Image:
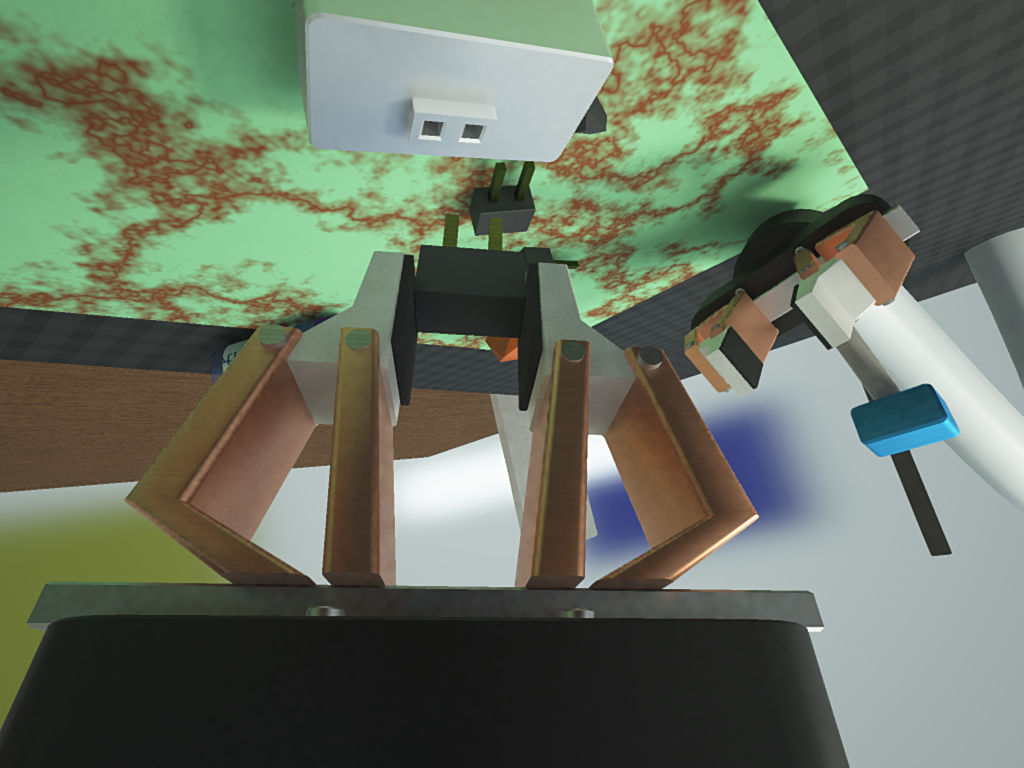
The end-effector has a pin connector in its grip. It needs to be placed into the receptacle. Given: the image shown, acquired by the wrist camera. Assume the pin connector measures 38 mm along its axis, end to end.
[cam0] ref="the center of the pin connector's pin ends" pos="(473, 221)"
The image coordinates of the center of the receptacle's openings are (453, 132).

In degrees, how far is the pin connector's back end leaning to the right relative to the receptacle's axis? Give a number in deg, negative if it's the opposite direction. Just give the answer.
-9
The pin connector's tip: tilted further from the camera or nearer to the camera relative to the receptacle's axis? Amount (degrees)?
Further, 27 degrees
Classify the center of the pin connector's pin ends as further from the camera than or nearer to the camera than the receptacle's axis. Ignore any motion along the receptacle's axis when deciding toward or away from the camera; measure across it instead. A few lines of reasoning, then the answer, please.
Tip at (473, 221), receptacle at (453, 132)
Gap along the axis ≈ 27.5 mm
Pushed straight in, it lands at (454, 139)
Its miss has a component of 7.6 px further from the camera
Scale that way ≈ 2.49 px/mm
Offset = 7.6 / 2.49 = 3.1 mm
Final answer: Further
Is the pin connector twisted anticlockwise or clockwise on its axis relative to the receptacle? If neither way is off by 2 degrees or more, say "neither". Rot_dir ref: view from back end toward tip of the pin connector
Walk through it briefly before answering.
Across its tip, its midline runs from (445, 219) to (501, 224)
Matched to the receptacle, that would run from (446, 214) to (500, 228)
So it's rolled about 11° anticlockwise
Final answer: Anticlockwise
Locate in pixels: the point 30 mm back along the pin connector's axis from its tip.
(470, 292)
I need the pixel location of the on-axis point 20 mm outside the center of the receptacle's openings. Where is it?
(467, 192)
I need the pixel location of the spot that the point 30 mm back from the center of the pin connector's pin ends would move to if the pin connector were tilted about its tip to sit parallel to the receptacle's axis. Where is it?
(496, 320)
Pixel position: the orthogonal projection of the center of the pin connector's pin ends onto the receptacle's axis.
(472, 215)
